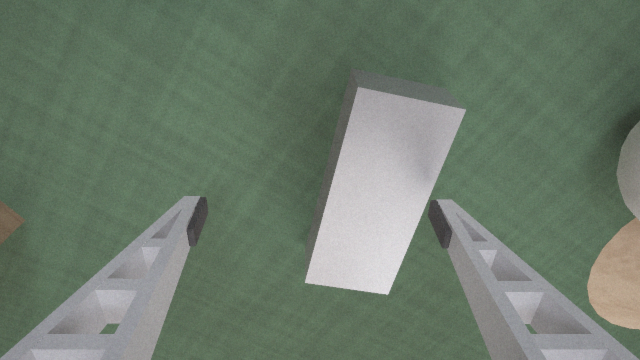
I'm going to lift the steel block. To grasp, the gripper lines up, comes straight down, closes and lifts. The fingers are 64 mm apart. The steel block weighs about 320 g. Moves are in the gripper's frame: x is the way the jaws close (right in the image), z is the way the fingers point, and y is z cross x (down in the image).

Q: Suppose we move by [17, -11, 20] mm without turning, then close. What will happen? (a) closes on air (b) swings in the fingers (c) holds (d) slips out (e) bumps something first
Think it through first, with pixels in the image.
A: Open fingertips: [272, 141] and [470, 144]
Their height above the table: 6 mm
Way in: clear.
The fingers overlap it by 13 mm from their tips.
Width at the pads: 31 mm
Once gripped, the pads press on it about 5° from head-on.
Weight: about 320 g
Center of mass: [371, 191], 16 mm horizontally from the middle of where it's gripped
The pads can hold that.
Answer: c
